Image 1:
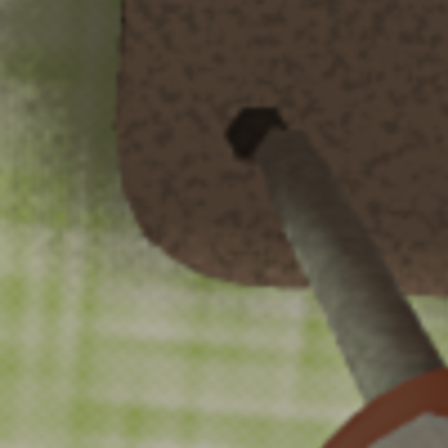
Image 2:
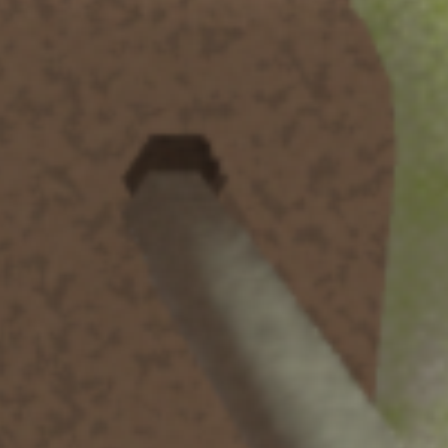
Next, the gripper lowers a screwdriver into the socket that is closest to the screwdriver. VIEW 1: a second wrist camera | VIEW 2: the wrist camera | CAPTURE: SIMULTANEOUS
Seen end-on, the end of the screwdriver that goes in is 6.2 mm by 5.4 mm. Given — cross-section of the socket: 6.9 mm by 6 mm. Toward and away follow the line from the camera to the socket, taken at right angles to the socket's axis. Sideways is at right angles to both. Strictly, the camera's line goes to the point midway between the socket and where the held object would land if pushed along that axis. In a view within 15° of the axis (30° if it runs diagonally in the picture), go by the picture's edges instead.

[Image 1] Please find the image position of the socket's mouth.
[257, 135]
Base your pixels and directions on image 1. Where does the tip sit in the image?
[284, 154]
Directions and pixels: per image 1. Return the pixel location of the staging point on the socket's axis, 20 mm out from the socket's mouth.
[280, 196]
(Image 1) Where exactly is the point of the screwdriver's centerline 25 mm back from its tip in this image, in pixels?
[329, 239]
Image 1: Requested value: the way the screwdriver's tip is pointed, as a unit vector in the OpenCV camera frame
[0.08, -0.28, 0.96]
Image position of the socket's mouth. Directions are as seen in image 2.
[175, 179]
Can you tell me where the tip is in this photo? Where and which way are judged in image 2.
[169, 213]
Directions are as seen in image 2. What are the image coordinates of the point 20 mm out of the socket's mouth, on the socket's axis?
[249, 271]
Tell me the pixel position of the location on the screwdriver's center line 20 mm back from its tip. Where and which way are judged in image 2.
[234, 312]
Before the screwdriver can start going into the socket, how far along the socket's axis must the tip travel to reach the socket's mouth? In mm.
7.2 mm
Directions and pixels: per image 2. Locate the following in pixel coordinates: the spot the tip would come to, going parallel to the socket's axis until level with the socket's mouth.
[145, 182]
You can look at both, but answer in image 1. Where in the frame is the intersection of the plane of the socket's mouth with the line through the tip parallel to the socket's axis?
[276, 133]
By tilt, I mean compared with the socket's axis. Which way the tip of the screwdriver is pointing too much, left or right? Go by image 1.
It points too much to the left.
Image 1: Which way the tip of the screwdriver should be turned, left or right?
It should be turned to the right.
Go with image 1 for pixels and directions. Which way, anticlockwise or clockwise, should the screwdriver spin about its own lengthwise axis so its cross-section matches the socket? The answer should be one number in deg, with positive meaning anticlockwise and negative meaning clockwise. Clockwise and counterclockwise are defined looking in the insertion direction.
0.0
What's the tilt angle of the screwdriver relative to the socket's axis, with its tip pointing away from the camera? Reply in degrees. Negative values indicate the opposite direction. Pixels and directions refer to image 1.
-0.8
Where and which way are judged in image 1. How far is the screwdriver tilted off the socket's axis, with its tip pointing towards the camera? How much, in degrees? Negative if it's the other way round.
+0.8
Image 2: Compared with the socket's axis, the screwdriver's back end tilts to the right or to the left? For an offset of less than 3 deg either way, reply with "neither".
neither
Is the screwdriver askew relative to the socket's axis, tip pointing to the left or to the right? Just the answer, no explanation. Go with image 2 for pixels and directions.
Right
